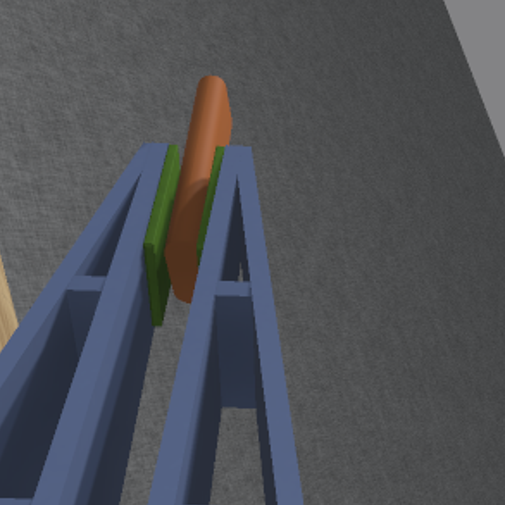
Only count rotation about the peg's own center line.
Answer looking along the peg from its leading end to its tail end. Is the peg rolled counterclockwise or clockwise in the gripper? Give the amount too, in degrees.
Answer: Clockwise, 6°
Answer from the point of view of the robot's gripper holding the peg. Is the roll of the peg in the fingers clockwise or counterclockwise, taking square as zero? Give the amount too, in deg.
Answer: Counterclockwise, 6°
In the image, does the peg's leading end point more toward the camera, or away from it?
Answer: Away
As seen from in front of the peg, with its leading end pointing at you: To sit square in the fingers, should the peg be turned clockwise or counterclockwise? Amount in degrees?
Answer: Counterclockwise, 6°
